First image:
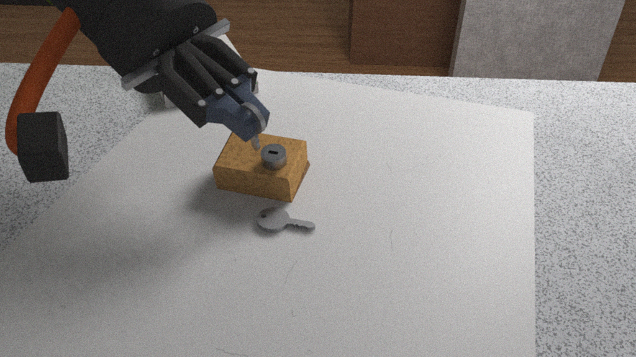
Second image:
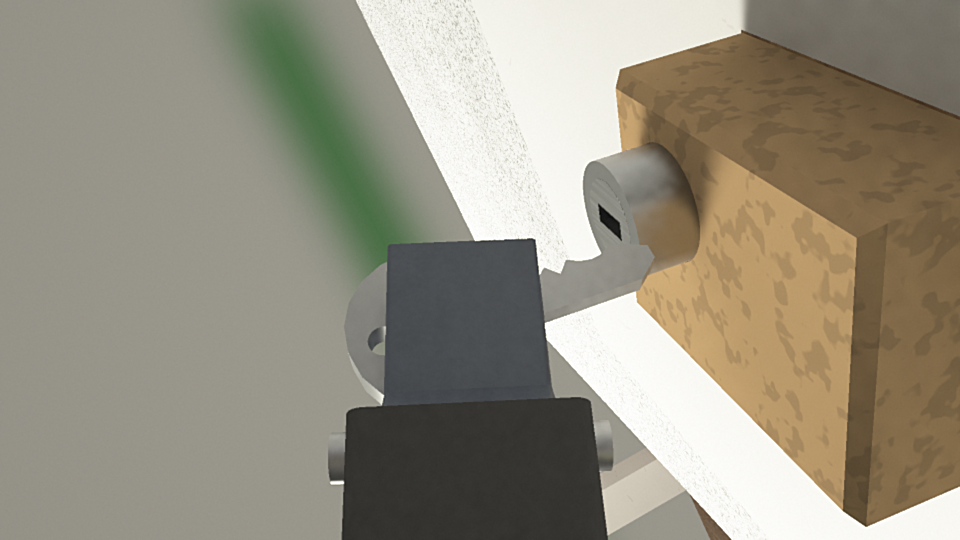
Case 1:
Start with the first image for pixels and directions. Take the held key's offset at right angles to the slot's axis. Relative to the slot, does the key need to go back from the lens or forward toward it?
Forward toward the lens, 4.7 mm.

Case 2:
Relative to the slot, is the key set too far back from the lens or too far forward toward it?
Too far back from the lens, 4.7 mm.

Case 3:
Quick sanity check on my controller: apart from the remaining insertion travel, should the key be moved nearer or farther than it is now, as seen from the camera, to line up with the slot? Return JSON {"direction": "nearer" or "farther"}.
{"direction": "nearer"}

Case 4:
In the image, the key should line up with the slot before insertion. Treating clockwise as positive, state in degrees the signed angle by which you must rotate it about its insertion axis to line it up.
-27°

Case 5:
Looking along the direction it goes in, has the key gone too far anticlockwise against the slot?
No

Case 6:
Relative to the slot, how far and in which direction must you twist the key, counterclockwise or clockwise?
Twist it 27° counterclockwise.

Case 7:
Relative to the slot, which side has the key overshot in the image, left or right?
Left

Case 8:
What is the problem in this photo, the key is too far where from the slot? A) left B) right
A
